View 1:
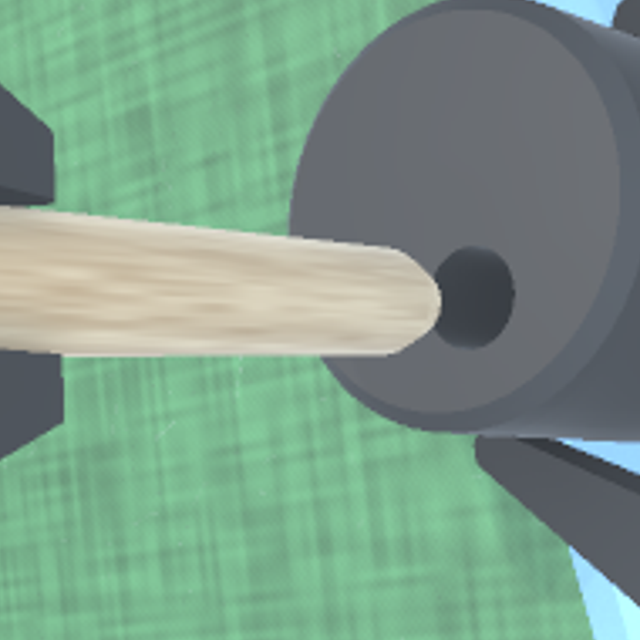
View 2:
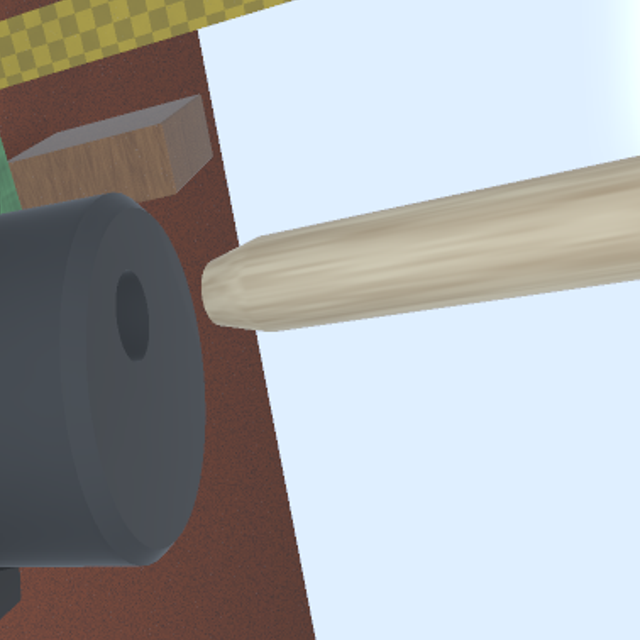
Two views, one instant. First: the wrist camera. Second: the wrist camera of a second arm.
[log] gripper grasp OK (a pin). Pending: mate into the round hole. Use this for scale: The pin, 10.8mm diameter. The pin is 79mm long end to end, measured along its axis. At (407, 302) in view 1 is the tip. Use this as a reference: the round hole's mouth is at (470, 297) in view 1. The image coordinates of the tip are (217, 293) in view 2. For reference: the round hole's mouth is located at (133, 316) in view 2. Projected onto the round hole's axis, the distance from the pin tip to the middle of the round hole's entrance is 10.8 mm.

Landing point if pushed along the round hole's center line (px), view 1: (467, 310)
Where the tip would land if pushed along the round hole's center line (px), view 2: (132, 304)
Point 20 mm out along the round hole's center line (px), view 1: (356, 281)
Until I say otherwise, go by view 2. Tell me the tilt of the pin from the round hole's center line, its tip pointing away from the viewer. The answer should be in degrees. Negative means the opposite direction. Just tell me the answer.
12
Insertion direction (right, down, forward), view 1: [0.68, -0.01, 0.74]
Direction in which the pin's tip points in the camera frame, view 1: [0.51, -0.09, 0.85]
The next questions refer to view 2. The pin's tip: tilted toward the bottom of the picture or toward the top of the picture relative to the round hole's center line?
Down
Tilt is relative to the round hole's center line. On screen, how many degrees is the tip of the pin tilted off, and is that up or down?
2°, down
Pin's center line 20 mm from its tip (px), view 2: (385, 263)
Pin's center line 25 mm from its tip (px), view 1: (293, 296)
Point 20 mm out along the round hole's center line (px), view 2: (296, 295)
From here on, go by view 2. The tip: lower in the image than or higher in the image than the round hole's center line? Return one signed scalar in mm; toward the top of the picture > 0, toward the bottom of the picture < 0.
1.4
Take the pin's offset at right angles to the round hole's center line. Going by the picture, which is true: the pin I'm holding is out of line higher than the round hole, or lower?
higher
